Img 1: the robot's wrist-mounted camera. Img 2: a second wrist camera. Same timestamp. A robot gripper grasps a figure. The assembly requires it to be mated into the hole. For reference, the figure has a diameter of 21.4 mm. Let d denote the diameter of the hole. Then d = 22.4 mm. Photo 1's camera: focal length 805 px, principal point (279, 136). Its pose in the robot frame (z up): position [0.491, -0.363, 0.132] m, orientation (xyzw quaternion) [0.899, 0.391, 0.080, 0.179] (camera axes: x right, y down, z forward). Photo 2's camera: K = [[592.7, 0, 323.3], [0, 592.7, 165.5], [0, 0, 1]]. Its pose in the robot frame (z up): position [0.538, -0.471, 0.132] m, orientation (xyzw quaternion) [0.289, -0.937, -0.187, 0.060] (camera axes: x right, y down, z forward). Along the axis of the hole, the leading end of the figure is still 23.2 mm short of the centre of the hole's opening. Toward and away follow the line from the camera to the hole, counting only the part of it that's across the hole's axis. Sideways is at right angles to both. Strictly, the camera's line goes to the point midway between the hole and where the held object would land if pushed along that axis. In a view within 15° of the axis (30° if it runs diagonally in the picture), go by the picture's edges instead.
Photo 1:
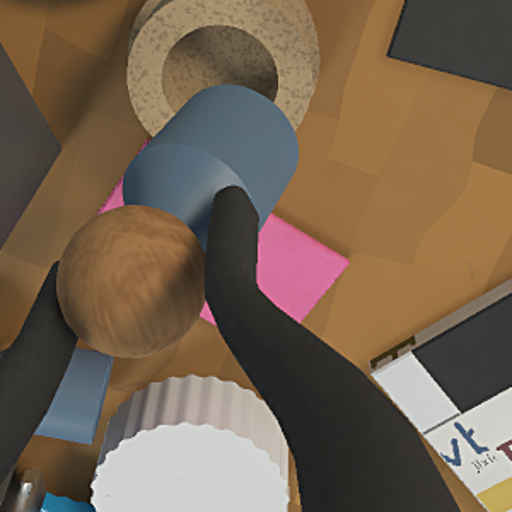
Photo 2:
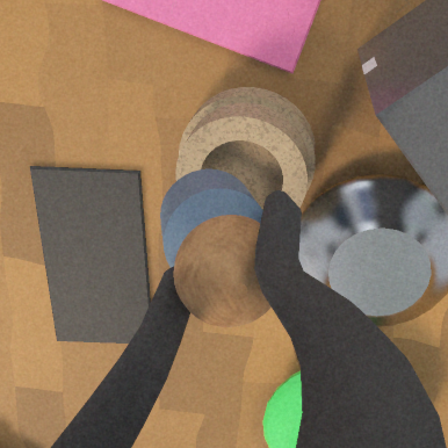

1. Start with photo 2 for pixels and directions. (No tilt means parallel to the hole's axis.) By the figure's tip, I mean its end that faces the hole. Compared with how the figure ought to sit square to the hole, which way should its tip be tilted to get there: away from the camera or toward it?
Toward it

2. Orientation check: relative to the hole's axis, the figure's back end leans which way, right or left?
Right

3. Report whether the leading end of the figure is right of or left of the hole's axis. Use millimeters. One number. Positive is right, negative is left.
-5.2

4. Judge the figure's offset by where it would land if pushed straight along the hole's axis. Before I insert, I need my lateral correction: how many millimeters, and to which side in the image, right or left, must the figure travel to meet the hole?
5.2 mm, right
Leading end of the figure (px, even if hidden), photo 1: (238, 141)
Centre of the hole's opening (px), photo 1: (220, 81)
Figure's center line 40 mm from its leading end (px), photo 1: (123, 294)
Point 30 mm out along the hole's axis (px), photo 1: (207, 143)
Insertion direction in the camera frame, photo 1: [0.00, -0.38, 0.92]
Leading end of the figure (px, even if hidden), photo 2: (207, 213)
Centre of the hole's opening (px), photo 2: (241, 179)
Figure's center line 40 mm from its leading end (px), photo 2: (232, 276)
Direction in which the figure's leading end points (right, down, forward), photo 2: [-0.29, -0.19, 0.94]
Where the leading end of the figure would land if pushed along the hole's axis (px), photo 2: (223, 174)
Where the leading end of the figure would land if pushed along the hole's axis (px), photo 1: (243, 94)

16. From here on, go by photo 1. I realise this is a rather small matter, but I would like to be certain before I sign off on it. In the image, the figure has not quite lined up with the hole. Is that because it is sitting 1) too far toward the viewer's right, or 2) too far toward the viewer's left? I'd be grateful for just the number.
1

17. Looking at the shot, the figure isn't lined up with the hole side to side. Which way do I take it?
Left
